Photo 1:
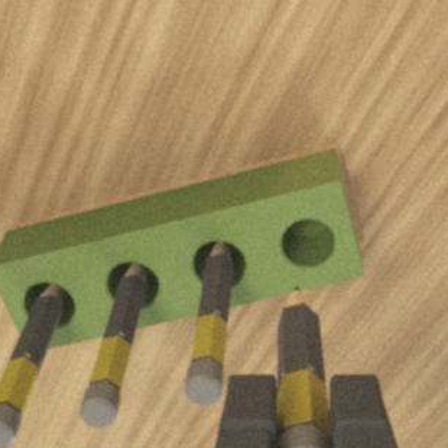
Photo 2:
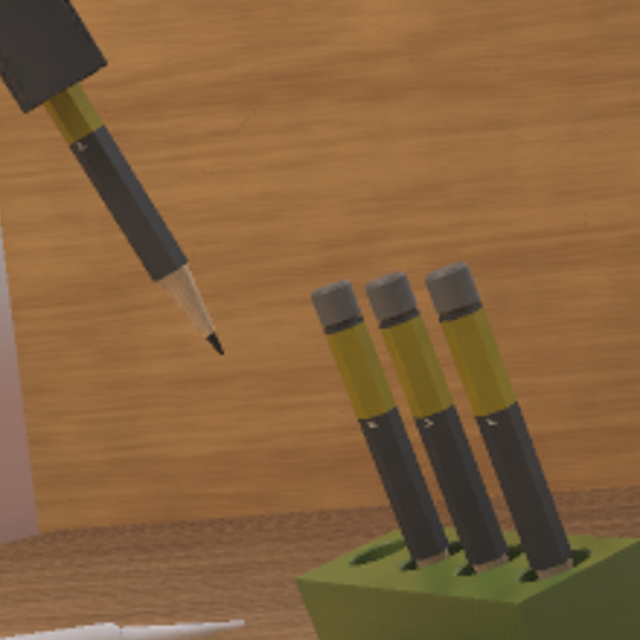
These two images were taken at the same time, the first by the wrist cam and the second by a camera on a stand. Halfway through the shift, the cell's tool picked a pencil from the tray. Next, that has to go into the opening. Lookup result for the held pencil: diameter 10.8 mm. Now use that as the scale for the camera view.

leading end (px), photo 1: [296, 288]
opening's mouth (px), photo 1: [308, 244]
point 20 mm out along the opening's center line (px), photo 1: [309, 272]
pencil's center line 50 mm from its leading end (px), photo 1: [300, 362]
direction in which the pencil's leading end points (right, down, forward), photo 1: [0.00, -0.39, 0.92]
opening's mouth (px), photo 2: [379, 551]
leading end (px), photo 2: [222, 354]
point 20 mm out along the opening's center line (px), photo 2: [353, 484]
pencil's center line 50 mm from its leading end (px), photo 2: [118, 187]
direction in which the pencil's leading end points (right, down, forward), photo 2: [0.48, 0.82, 0.32]
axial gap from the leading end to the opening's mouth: 66.2 mm
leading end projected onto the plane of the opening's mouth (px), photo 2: [313, 582]
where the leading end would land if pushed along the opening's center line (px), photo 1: [295, 189]

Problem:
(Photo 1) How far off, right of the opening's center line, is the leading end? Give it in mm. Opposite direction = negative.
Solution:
-3.8

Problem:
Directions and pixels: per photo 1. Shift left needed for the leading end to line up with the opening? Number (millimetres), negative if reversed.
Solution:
-3.8

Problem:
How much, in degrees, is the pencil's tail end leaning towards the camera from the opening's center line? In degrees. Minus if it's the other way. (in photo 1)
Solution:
10.1

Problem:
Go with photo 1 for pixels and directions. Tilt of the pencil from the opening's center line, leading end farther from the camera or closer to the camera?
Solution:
farther

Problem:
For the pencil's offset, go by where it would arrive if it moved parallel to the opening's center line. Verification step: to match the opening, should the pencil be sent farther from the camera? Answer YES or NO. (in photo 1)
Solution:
YES

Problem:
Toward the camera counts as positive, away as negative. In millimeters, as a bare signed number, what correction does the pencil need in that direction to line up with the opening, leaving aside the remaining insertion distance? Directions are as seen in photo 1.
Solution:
-20.6

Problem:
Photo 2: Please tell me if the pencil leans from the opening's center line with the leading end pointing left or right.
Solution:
right

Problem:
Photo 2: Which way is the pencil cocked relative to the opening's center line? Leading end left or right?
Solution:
right

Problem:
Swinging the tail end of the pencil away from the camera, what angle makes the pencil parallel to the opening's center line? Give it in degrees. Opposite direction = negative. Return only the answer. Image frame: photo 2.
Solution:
0.9
